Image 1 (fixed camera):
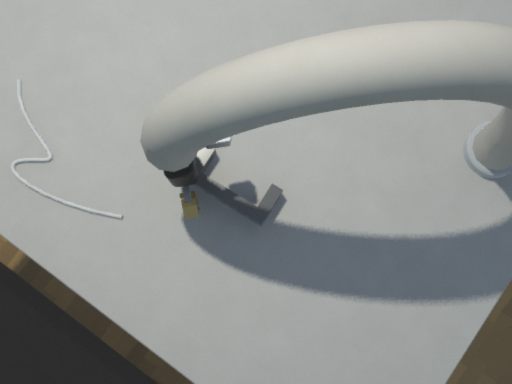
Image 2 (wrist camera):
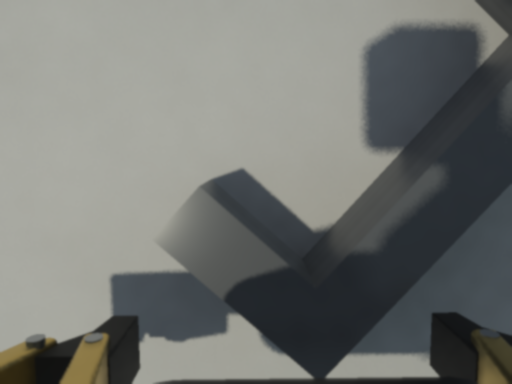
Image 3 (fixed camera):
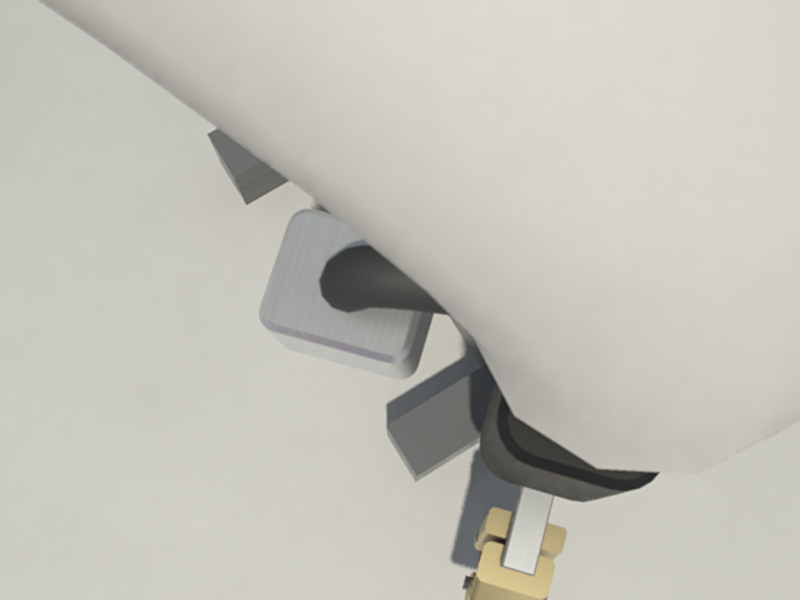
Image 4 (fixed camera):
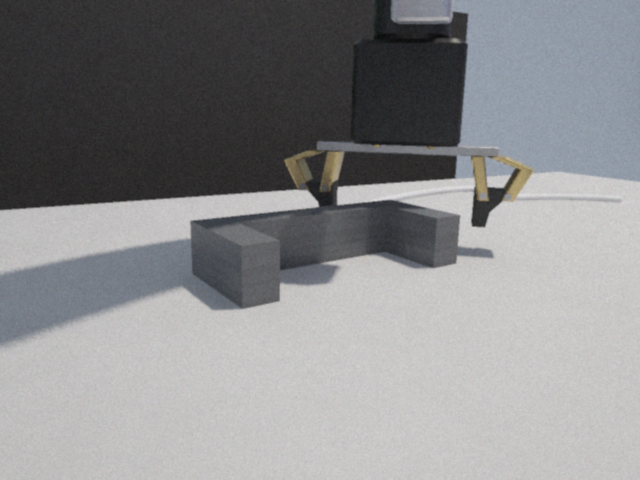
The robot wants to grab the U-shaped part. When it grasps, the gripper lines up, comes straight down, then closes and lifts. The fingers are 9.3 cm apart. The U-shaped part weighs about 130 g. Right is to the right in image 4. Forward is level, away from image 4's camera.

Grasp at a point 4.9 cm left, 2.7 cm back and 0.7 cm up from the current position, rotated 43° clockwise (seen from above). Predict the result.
It's held firmly, and lifts cleanly.
